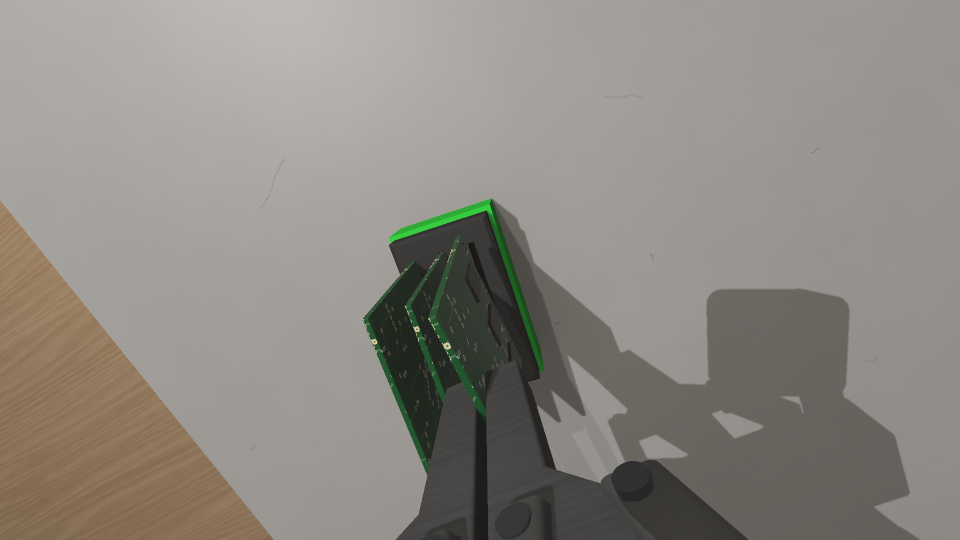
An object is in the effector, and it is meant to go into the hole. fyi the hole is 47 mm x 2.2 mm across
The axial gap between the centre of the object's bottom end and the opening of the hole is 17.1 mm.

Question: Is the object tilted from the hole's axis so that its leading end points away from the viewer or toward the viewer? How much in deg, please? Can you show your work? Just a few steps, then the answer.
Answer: Leading end at [489, 300]
50 mm back along its center line: [487, 382]
If it were straight, that would be at [480, 372]
The difference has a component of 9.3 px away from the viewer
At about 4.14 px/mm, that's 9.3 / 4.14 = 2.2 mm
Its tail end leans asin(2.2 / 50) = 3° that way, so its leading end points toward the viewer
Answer: 3° toward
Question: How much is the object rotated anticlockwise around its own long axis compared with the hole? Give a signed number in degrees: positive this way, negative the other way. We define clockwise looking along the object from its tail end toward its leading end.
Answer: 7
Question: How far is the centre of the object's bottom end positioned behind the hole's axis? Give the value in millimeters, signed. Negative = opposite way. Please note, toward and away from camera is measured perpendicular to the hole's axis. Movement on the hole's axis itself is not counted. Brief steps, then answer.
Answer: Leading end at [489, 300], hole at [491, 303]
Gap along the axis ≈ 17.1 mm
Pushed straight in, it lands at [491, 284]
Its miss has a component of 18.0 px toward the viewer
Scale that way ≈ 2.65 px/mm
Offset = 18.0 / 2.65 = 6.8 mm
Answer: -6.8
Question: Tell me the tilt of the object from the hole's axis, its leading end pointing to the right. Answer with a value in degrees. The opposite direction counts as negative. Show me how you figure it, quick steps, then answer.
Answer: Leading end at [489, 300]
50 mm back along its center line: [487, 382]
If it were straight, that would be at [480, 372]
The difference has a component of 7.9 px to the right
At about 4.57 px/mm, that's 7.9 / 4.57 = 1.7 mm
Its tail end leans asin(1.7 / 50) = 2° that way, so its leading end points to the left
Answer: -2
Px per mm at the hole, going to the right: 2.8
